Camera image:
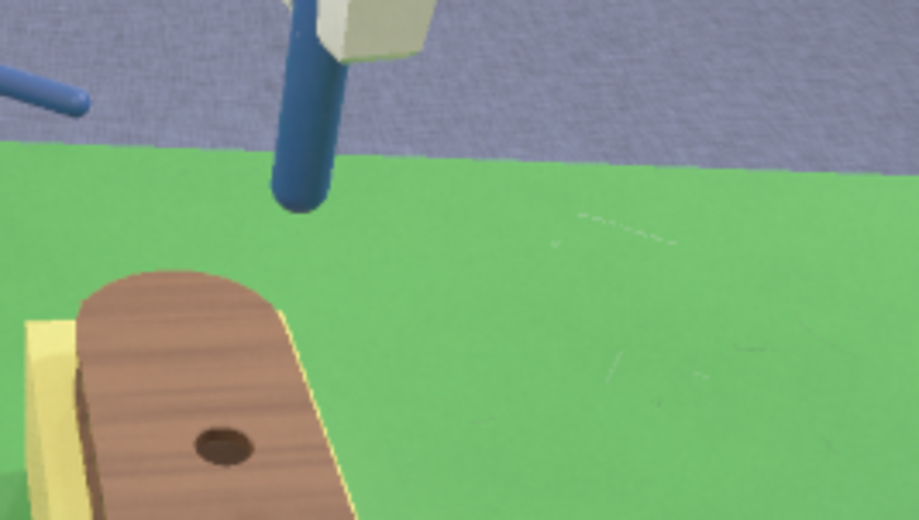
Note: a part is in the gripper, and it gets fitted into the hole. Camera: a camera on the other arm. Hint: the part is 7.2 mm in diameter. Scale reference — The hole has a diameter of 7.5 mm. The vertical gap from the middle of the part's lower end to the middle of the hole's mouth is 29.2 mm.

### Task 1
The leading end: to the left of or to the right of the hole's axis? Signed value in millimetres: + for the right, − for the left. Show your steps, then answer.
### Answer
Leading end at (296, 209), hole at (223, 445)
Gap along the axis ≈ 29.2 mm
Pushed straight in, it lands at (273, 394)
Its miss has a component of 43.2 px to the right
Scale that way ≈ 7.62 px/mm
Offset = 43.2 / 7.62 = 5.7 mm
Answer: +5.7
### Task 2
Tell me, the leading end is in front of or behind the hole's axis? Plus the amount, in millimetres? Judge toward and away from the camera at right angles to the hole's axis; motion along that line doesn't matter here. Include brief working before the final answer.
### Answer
Leading end at (296, 209), hole at (223, 445)
Gap along the axis ≈ 29.2 mm
Pushed straight in, it lands at (273, 394)
Its miss has a component of 55.8 px away from the viewer
Scale that way ≈ 4.84 px/mm
Offset = 55.8 / 4.84 = 11.5 mm
Answer: behind, 11.5 mm
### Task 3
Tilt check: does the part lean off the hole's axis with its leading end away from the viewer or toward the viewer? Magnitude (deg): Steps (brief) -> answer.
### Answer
Leading end at (296, 209)
20 mm back along its center line: (318, 58)
If it were straight, that would be at (315, 59)
The difference has a component of 1.3 px away from the viewer
At about 3.79 px/mm, that's 1.3 / 3.79 = 0.3 mm
Its back end leans asin(0.3 / 20) = 1° that way, so its leading end points toward the viewer
Answer: toward, 1 degree
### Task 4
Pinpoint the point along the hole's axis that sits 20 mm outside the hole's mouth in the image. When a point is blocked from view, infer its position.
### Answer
(236, 318)
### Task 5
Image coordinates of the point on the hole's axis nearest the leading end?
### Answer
(243, 255)
